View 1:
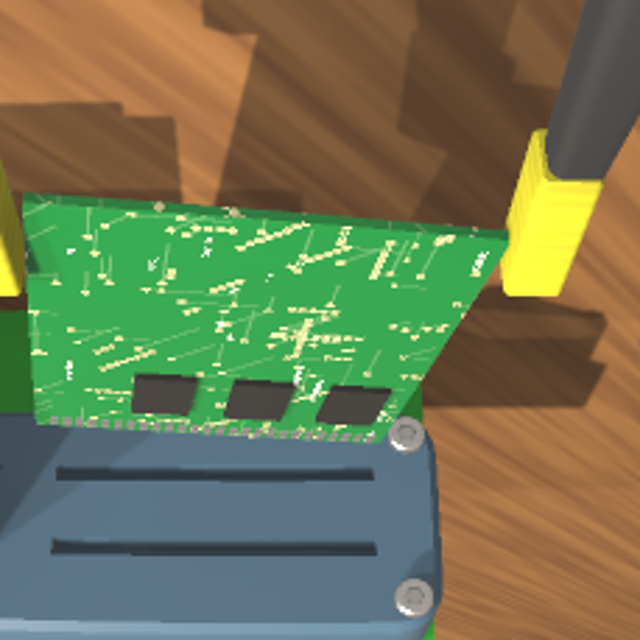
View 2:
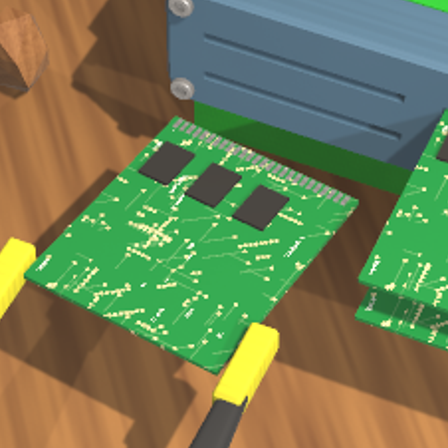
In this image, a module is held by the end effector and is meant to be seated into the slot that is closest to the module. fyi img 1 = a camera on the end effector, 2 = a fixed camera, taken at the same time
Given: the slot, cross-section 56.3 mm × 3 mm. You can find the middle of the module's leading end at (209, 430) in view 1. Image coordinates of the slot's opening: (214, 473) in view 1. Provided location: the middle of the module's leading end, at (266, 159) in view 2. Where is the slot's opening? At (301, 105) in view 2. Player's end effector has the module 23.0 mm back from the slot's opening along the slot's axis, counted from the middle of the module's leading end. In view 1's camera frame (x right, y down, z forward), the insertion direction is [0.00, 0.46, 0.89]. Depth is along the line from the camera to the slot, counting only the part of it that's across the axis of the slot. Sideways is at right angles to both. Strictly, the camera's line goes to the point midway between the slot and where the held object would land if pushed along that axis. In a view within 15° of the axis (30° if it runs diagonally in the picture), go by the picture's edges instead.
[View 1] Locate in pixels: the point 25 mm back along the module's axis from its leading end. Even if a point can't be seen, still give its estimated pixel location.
(228, 366)

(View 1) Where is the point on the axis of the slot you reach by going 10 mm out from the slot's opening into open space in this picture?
(212, 451)

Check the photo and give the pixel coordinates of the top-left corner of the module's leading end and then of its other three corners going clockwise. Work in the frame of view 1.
(41, 415), (374, 434), (374, 443), (40, 424)

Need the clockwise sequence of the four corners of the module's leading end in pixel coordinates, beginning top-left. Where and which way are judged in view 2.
(178, 116), (356, 198), (356, 203), (178, 121)

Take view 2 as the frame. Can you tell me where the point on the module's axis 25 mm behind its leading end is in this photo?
(213, 218)

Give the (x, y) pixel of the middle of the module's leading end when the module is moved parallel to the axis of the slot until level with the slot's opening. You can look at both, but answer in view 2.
(300, 100)

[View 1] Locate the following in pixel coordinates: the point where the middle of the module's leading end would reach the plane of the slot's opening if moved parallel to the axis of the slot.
(215, 482)

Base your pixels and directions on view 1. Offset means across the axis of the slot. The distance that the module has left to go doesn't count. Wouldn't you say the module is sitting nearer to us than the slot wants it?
Yes

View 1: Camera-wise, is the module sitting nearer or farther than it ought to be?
nearer

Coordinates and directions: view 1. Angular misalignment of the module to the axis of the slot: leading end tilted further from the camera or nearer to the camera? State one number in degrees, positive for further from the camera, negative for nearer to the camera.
4

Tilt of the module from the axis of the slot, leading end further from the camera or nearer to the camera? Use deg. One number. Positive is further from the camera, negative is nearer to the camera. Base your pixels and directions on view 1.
4

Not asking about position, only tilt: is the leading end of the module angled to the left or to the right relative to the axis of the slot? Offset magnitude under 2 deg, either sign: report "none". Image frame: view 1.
Left

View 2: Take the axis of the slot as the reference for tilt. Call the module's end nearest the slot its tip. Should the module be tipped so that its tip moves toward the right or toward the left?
Its tip should move toward the left.

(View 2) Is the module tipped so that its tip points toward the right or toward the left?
Its tip points toward the right.
